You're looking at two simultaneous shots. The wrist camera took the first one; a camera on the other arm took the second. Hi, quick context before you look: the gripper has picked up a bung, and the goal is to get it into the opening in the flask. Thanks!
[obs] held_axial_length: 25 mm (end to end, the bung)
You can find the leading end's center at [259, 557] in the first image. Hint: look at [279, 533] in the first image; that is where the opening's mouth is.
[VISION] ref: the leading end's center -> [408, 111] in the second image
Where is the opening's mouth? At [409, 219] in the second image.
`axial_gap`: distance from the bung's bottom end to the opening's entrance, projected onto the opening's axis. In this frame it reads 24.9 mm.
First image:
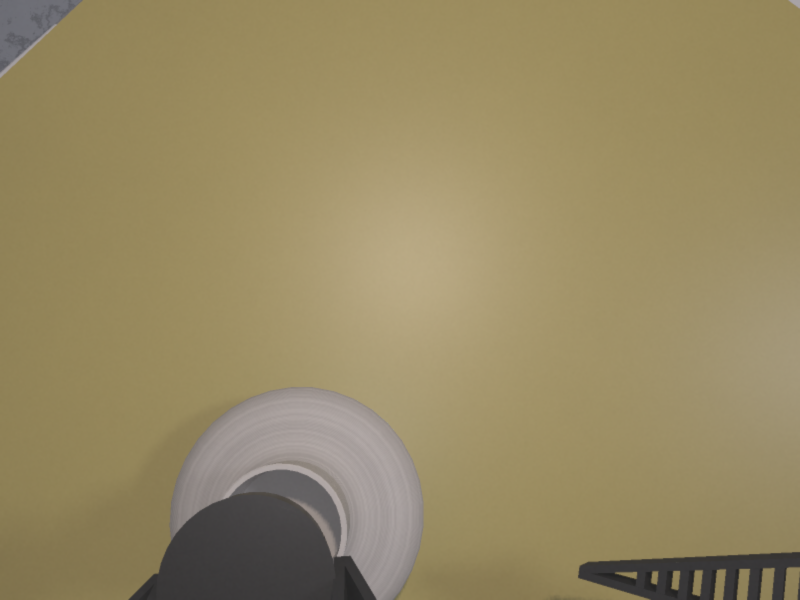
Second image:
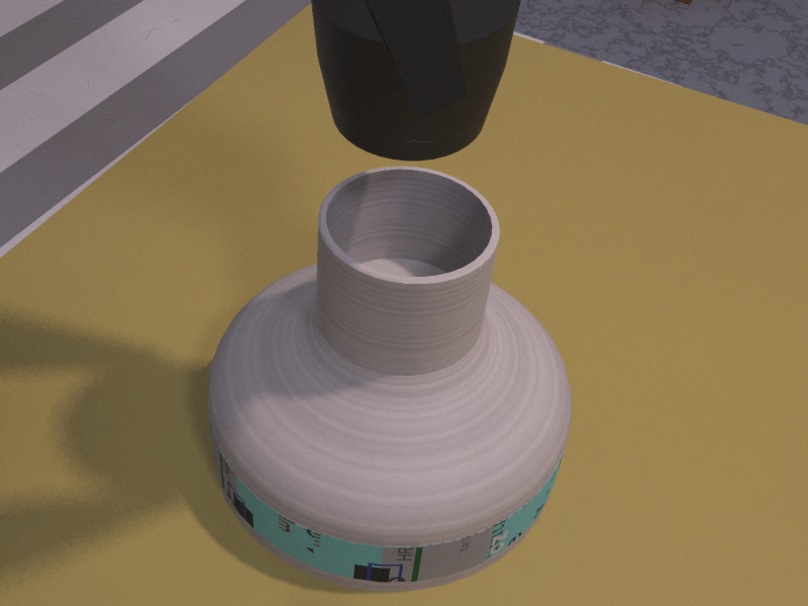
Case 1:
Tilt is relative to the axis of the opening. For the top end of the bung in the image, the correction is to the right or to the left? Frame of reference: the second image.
right
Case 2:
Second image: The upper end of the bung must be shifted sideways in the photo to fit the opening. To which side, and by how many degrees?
Right, 2°
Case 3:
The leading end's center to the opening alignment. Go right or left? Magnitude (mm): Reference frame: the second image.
2.3 mm right
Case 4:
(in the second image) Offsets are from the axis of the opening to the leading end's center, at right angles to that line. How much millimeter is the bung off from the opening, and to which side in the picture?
2.3 mm to the left
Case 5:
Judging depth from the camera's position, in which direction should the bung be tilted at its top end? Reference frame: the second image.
Away from the camera's position
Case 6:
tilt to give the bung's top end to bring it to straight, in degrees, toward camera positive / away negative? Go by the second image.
-4°
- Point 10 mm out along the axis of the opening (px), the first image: [273, 538]
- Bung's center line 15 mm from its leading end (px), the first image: [252, 573]
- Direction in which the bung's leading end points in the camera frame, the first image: [-0.10, 0.15, 0.98]
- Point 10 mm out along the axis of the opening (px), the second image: [413, 179]
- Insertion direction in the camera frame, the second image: [-0.08, 0.71, 0.70]
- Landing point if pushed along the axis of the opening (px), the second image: [398, 217]
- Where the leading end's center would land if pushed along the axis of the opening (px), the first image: [274, 541]
